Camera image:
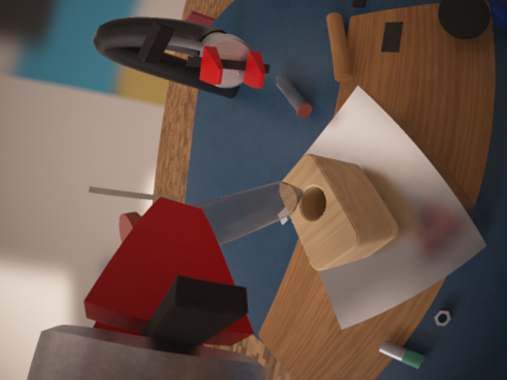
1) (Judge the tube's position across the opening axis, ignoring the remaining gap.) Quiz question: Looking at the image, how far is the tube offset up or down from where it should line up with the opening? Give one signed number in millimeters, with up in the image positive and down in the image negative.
+7.7 mm

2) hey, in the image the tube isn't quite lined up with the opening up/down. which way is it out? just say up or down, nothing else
up

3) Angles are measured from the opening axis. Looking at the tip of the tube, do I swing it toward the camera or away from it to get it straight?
Toward

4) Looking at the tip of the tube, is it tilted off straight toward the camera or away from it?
Away

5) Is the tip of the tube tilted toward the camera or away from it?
away

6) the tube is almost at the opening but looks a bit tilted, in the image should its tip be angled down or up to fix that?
its tip should be angled down.

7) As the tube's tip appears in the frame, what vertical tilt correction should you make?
Tip tilted down

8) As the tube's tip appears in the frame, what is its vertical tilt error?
Tip tilted up

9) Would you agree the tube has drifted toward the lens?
No

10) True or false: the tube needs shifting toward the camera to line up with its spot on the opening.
True

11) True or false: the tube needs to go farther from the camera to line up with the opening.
False
